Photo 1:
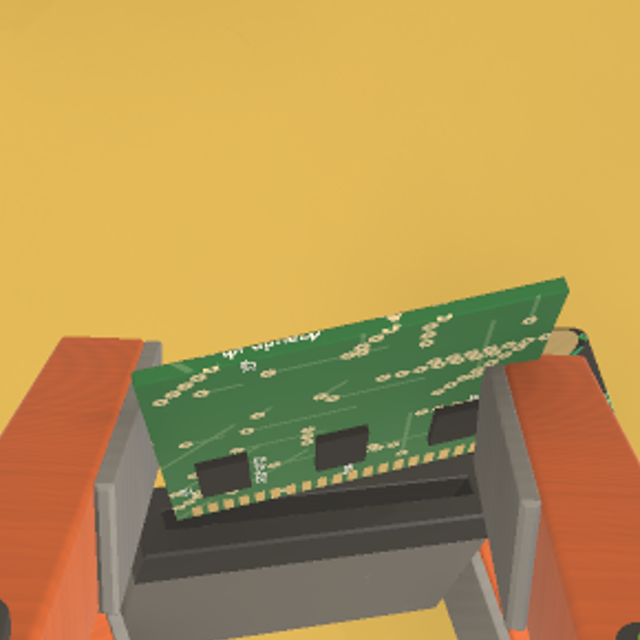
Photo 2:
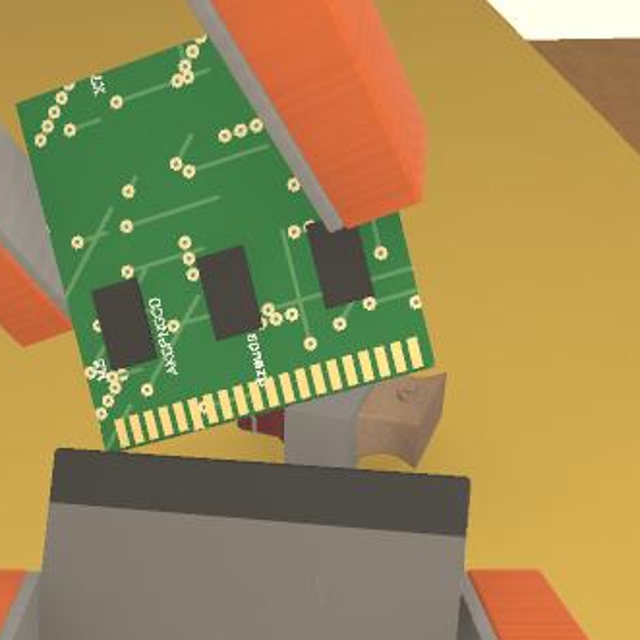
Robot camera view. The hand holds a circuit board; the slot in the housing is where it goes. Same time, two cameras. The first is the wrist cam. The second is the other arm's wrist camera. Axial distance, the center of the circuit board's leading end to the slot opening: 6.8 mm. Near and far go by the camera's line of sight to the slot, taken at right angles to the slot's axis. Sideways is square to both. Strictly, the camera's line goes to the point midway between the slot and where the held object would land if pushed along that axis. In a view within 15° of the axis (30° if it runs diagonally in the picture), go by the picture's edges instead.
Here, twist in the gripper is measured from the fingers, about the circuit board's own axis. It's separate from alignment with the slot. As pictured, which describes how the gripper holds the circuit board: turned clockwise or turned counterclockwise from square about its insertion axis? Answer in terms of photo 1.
It's held turned counterclockwise from square.
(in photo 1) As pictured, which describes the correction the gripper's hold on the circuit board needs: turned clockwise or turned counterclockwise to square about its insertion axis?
It needs to be turned clockwise.
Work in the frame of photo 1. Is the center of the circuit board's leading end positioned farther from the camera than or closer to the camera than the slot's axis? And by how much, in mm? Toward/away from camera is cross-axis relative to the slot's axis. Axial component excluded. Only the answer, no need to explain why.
Closer, 0.4 mm
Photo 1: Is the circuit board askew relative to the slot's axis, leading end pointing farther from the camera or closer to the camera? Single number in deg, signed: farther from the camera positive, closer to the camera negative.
20
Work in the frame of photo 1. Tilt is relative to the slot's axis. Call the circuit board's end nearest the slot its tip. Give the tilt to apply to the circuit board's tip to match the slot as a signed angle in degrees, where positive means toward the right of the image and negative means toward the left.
-7°
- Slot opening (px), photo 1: [324, 501]
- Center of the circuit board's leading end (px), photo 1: [339, 476]
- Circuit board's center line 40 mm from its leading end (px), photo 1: [351, 353]
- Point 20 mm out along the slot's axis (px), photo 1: [369, 415]
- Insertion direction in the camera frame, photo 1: [-0.26, 0.60, 0.75]
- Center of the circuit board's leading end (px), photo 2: [266, 412]
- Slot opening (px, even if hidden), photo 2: [261, 467]
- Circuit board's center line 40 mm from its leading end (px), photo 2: [186, 93]
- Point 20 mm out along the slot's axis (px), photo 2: [277, 309]
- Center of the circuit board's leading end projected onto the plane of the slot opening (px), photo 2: [260, 466]
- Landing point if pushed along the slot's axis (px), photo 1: [325, 504]
